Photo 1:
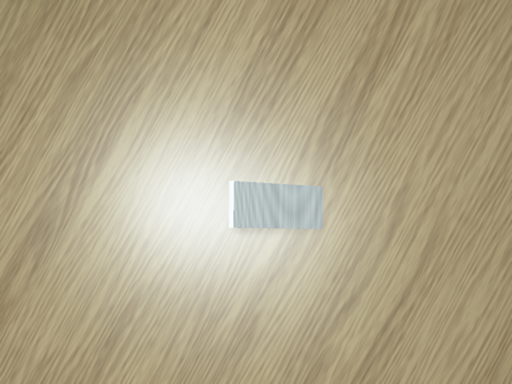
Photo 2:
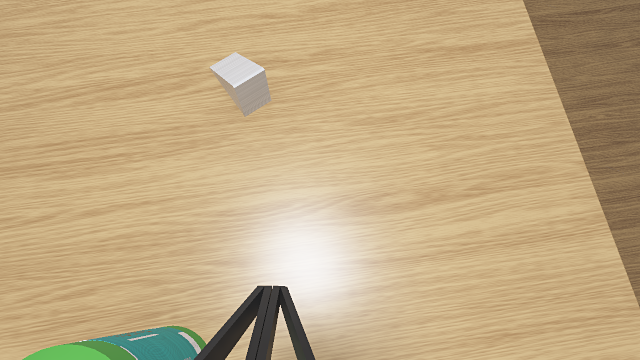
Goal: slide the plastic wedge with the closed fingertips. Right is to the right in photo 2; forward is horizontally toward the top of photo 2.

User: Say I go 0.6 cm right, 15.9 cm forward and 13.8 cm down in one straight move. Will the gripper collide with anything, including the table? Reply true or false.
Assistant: false
